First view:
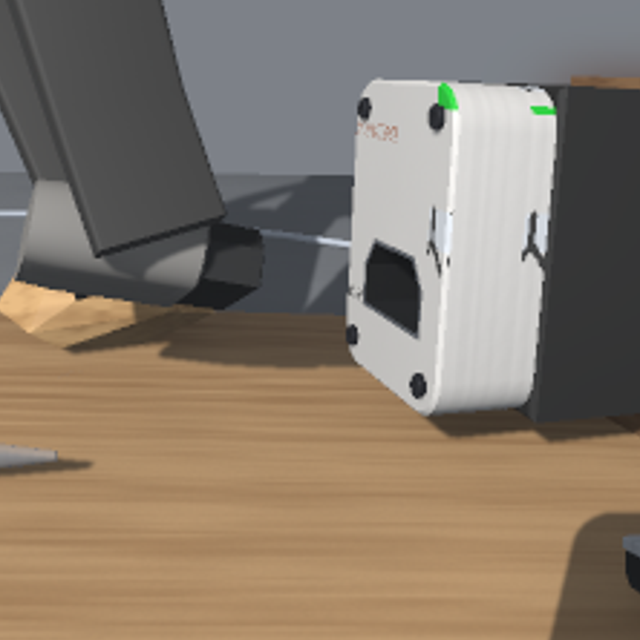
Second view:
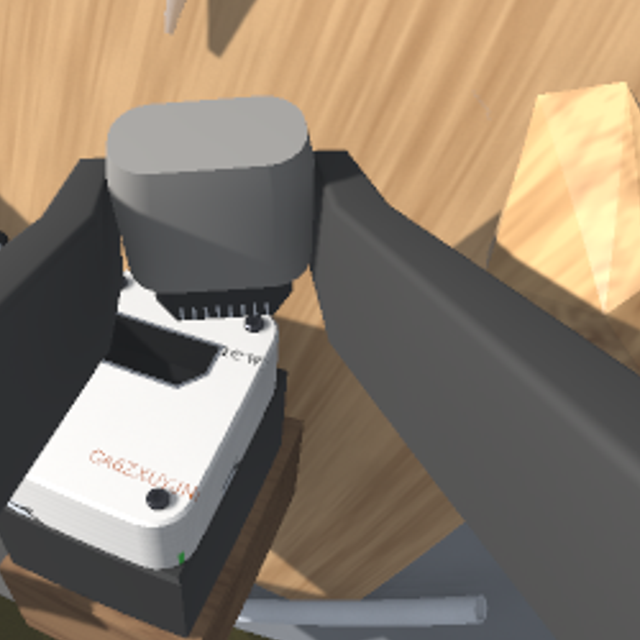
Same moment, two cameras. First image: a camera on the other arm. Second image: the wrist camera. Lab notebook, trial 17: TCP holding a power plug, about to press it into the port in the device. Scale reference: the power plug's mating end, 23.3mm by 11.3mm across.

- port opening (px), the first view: [391, 284]
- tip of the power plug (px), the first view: [244, 270]
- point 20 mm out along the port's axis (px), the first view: [282, 287]
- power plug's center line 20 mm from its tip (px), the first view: [134, 251]
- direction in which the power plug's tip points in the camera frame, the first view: [0.91, 0.17, 0.38]
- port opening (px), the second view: [151, 350]
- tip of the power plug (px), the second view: [224, 291]
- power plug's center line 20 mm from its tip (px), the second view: [215, 217]
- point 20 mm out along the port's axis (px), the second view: [144, 278]
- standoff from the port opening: 22.7 mm
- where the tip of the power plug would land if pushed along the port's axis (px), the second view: [224, 373]
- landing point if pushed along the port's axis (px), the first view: [359, 267]
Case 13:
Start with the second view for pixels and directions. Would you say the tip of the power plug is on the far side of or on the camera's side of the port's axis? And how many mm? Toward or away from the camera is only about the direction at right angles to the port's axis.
6.8 mm to the camera's side
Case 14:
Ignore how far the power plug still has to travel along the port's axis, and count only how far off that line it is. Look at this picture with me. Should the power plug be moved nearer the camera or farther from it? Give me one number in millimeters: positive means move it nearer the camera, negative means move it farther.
-6.8 mm
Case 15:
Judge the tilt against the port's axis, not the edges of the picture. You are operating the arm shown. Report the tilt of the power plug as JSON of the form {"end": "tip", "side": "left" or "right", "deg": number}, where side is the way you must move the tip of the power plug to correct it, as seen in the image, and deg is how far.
{"end": "tip", "side": "left", "deg": 4}
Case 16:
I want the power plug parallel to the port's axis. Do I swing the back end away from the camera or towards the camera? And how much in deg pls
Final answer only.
10° away
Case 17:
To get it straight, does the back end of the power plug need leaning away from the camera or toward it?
Away from the camera
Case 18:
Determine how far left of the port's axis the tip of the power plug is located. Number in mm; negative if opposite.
-13.8
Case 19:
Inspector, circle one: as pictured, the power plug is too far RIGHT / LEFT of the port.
Right
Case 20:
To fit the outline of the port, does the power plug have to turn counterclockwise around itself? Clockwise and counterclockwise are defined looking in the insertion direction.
no
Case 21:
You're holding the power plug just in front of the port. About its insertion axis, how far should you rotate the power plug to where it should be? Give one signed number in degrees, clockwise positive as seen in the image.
+24°
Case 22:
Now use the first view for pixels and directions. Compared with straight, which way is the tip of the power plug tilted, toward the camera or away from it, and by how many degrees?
Away from the camera, 2°
